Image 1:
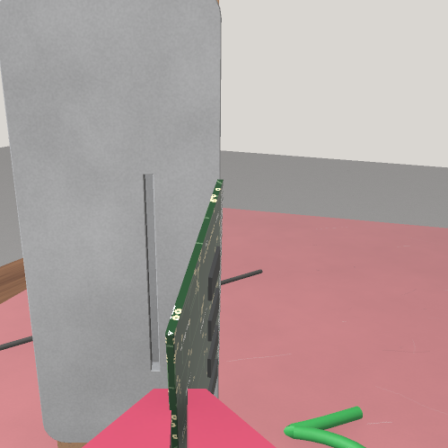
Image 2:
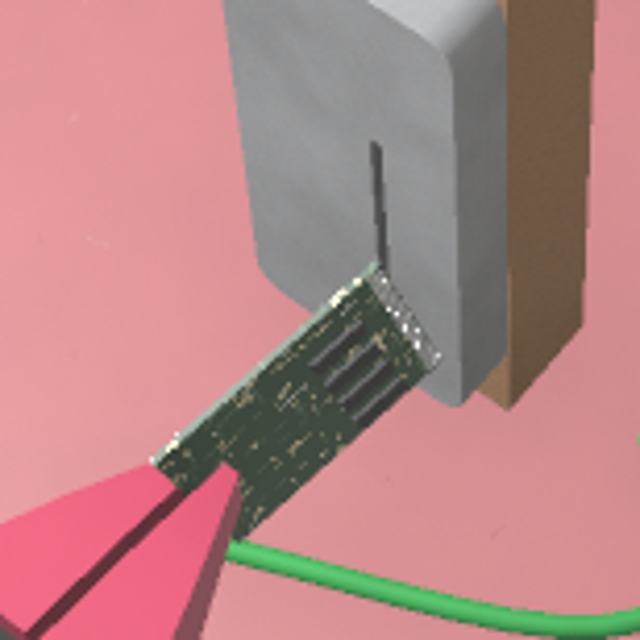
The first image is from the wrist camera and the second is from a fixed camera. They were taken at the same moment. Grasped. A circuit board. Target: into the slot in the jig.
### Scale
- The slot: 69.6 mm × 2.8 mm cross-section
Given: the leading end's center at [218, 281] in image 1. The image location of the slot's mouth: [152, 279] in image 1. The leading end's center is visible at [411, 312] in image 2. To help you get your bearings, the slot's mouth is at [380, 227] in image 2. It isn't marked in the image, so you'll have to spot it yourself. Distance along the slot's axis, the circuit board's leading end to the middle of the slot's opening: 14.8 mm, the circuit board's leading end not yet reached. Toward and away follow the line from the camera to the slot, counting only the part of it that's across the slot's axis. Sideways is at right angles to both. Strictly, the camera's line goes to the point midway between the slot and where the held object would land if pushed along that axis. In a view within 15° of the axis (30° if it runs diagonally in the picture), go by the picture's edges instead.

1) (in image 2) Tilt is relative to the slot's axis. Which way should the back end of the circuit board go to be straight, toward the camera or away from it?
Toward the camera, by 19°.

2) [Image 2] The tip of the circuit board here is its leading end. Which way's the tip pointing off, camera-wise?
Toward the camera.

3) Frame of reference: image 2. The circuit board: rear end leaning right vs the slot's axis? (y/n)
No

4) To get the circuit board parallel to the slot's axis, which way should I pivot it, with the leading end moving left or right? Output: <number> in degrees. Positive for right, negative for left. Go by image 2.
-6

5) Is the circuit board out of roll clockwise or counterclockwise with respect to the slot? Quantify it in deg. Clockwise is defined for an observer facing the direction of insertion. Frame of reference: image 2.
Clockwise, 1°

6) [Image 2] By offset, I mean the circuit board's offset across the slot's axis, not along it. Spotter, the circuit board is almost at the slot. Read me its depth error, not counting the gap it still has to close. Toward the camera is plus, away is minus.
+12.4 mm

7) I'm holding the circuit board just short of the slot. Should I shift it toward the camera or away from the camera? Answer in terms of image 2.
I should shift it away from the camera.

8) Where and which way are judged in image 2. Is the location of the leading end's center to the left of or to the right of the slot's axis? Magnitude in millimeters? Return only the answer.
Right, 17.6 mm
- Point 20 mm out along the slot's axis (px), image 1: [148, 304]
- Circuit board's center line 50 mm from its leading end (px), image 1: [185, 413]
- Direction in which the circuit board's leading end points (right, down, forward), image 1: [0.21, -0.56, 0.80]
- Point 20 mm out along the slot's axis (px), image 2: [322, 289]
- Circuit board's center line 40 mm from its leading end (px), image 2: [270, 438]
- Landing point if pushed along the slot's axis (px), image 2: [453, 265]
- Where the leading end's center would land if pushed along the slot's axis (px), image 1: [215, 263]

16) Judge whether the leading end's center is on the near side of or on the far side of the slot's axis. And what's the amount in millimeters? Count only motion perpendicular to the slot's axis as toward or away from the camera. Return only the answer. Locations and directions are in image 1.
Near side, 5.1 mm
